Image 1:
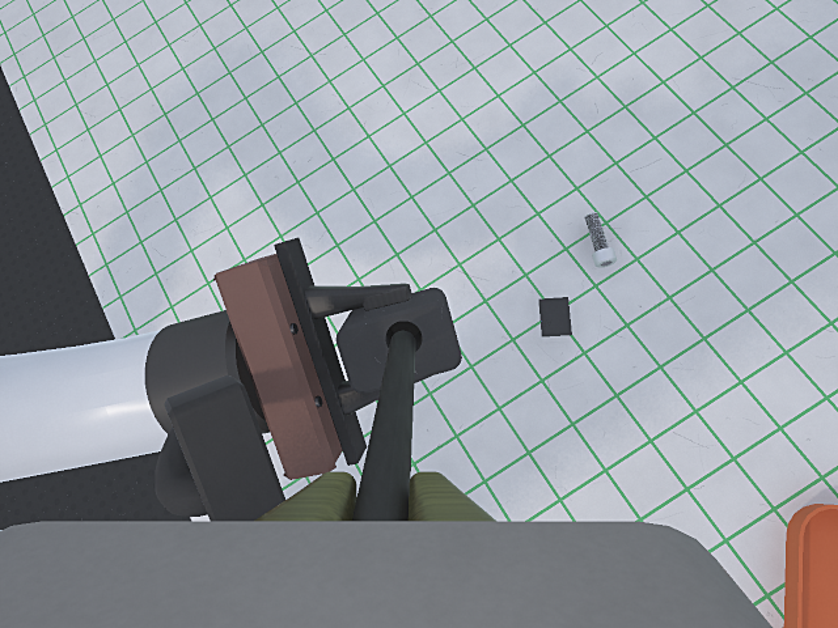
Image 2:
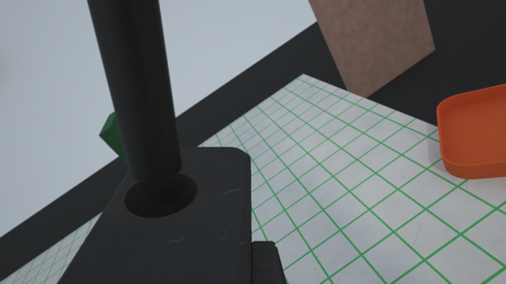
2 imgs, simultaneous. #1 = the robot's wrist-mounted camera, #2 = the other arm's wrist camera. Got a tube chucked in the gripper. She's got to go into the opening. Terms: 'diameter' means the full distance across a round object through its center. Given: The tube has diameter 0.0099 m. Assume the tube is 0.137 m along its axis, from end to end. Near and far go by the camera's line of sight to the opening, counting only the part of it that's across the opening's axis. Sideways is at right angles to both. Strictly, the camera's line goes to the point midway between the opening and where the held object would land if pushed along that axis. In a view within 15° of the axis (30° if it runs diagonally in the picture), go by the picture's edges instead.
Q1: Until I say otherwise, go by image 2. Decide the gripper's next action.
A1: It's lined up and straight, so slide it straight in.
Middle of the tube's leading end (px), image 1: x=403, y=342
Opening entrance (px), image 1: x=403, y=338
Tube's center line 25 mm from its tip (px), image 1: x=400, y=361
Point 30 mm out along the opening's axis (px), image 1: x=401, y=359
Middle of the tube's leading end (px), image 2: x=156, y=167
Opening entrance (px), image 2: x=162, y=192
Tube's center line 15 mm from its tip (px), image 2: x=142, y=95
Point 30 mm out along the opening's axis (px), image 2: x=133, y=44
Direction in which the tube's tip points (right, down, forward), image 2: [0.00, 0.87, 0.50]
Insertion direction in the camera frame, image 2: [0.00, 0.87, 0.50]
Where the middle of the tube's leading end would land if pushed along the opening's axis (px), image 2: x=161, y=193
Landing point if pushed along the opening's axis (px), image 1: x=403, y=338
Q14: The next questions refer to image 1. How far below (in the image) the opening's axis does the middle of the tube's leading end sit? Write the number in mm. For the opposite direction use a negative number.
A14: 0.0
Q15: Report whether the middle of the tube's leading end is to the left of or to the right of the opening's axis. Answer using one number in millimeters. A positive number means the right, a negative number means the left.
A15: -0.1
